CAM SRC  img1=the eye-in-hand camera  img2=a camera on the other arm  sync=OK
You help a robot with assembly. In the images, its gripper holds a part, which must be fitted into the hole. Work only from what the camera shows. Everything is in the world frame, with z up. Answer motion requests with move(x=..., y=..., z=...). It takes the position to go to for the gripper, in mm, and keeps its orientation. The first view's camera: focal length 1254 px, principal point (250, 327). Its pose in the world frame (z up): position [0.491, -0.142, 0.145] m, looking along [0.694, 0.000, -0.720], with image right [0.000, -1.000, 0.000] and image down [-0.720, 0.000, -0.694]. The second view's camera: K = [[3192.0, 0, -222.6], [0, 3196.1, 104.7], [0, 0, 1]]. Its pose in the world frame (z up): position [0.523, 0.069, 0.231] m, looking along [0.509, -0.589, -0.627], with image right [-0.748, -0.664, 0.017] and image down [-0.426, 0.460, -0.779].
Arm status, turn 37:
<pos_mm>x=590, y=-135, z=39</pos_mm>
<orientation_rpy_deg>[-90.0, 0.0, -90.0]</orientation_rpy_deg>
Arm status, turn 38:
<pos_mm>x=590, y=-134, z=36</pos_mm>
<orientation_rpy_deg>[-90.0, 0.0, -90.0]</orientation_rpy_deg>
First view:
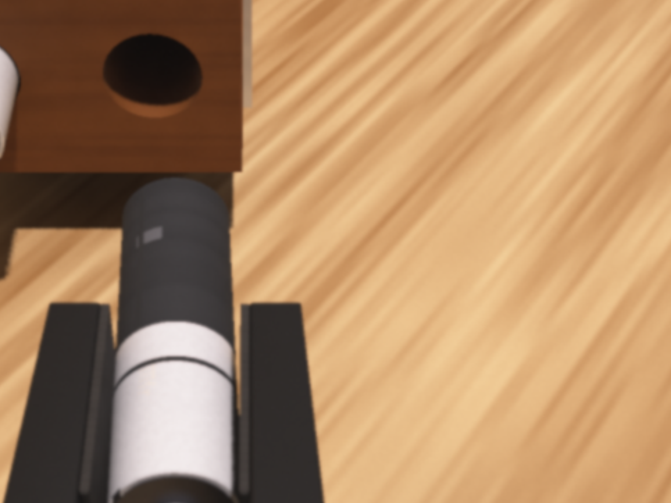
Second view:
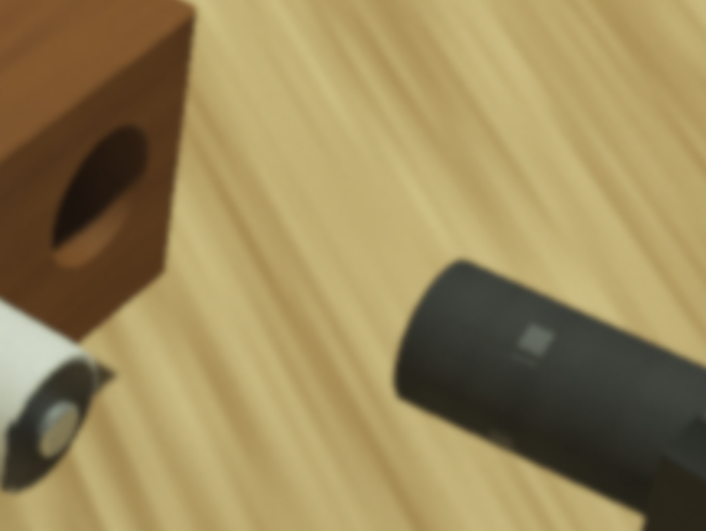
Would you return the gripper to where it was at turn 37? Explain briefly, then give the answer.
Now at x=590, y=-134, z=36
Move by x=0, y=-1, z=3
x: 590 + 0 = 590
y: -134 - 1 = -135
z: 36 + 3 = 39
So: move(x=590, y=-135, z=39)
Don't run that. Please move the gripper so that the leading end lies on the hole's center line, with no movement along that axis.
move(x=590, y=-129, z=35)
